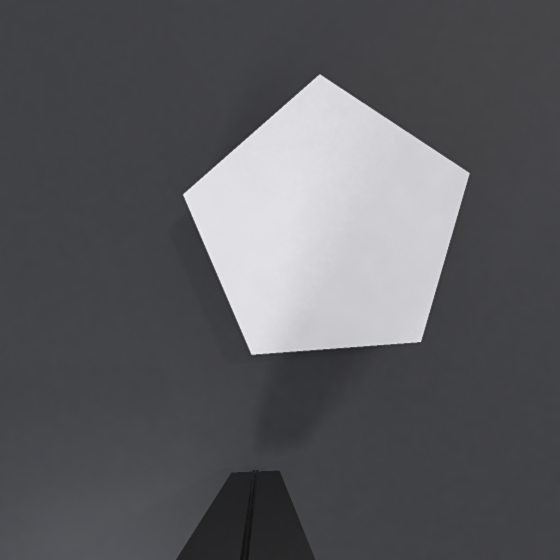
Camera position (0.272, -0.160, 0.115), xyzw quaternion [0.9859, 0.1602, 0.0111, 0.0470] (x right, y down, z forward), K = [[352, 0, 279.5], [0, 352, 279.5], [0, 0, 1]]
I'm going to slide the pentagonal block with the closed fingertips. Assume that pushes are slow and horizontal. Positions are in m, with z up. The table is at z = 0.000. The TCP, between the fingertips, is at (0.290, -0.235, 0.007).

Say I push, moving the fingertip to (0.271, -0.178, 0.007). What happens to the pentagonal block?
It slides, and turns clockwise by about 10° (seen from above).
